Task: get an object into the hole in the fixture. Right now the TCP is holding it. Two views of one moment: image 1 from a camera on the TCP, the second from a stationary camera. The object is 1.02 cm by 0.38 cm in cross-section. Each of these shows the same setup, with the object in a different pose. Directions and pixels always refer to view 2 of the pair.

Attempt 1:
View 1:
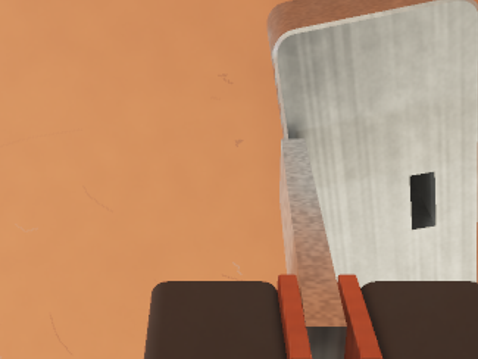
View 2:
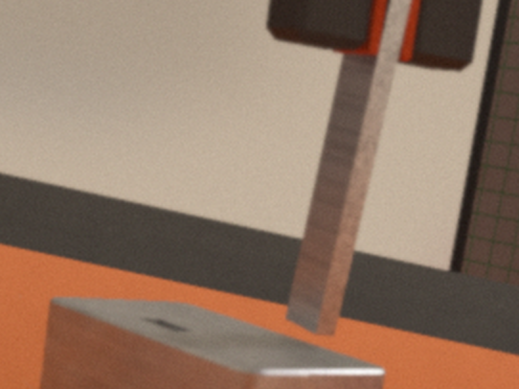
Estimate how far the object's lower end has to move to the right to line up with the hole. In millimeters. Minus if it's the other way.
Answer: -23.7
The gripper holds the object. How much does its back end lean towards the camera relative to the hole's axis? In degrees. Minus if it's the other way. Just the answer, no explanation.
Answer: 2
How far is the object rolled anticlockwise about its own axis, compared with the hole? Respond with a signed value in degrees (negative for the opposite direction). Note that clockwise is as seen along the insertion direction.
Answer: -10
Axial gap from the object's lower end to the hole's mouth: 2.5 mm

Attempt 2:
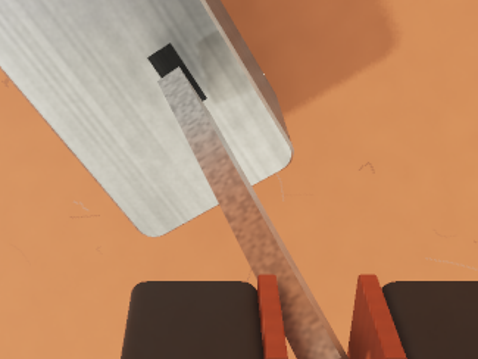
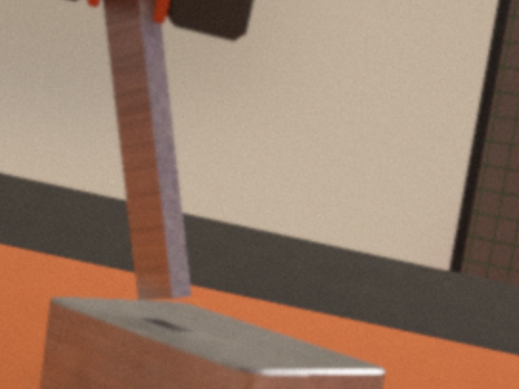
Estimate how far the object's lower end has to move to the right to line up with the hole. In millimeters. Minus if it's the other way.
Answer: 1.0
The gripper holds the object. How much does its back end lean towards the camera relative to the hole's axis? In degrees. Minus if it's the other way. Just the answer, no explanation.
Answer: -5
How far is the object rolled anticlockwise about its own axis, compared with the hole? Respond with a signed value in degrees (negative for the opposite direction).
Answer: -2
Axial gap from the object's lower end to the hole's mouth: 4.2 mm

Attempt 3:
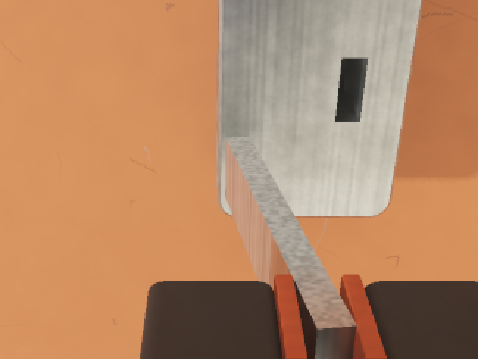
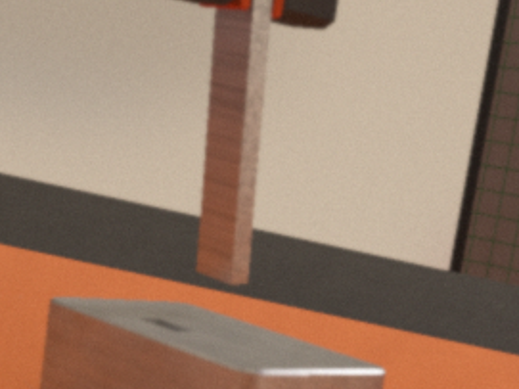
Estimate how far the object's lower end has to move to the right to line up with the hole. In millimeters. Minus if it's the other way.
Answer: -8.2
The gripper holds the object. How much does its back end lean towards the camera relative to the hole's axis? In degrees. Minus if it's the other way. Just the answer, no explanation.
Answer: 7
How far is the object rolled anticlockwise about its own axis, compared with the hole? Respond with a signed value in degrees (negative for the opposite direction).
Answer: 0
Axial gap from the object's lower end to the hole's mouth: 7.0 mm

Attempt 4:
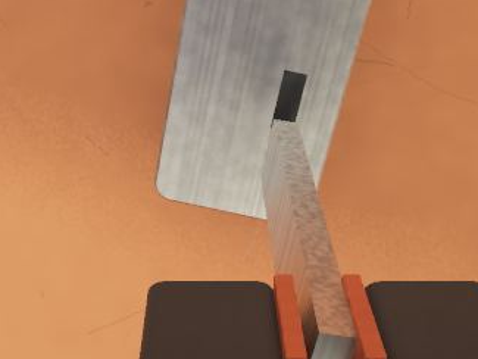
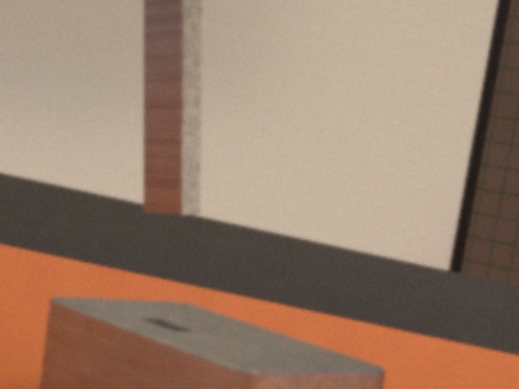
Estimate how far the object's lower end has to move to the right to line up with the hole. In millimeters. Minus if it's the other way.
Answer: 1.7
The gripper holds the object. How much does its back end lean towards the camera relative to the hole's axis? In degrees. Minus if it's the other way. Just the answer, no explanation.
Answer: -2
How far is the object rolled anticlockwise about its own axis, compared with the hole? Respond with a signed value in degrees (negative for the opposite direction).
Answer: 2
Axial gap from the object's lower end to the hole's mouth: 18.0 mm

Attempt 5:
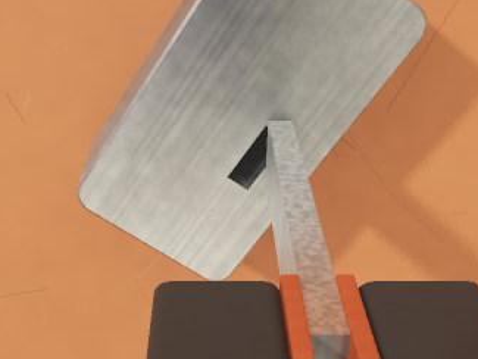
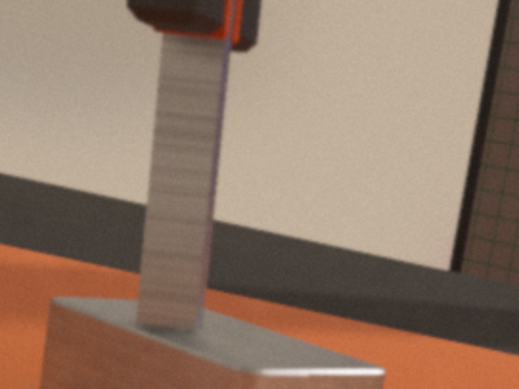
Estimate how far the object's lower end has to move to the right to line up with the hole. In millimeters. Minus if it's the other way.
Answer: -0.3
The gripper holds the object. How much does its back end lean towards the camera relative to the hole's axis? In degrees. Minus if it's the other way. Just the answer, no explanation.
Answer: -3
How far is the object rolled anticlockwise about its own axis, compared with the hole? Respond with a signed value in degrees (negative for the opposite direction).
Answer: 35
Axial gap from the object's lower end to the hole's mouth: 0.5 mm

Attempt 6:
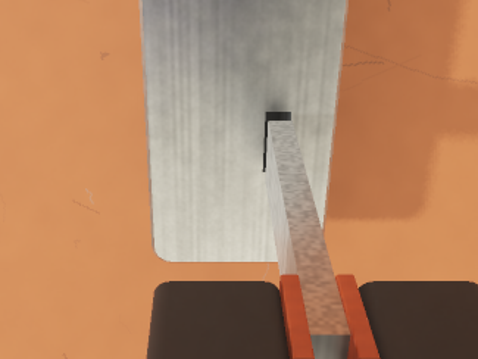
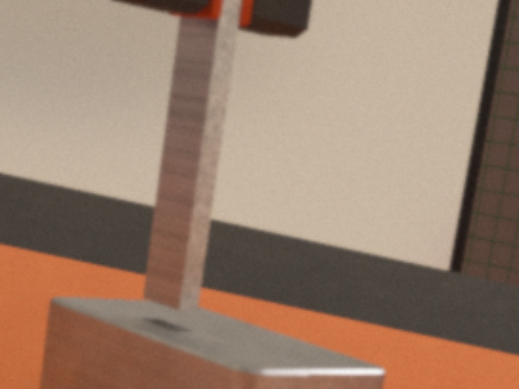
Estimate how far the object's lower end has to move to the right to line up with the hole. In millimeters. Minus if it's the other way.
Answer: 0.0
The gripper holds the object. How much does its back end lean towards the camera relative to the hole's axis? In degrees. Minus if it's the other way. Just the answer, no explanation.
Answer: 0
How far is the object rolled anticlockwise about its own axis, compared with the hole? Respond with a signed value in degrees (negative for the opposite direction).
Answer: 0
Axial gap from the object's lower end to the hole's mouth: 3.4 mm
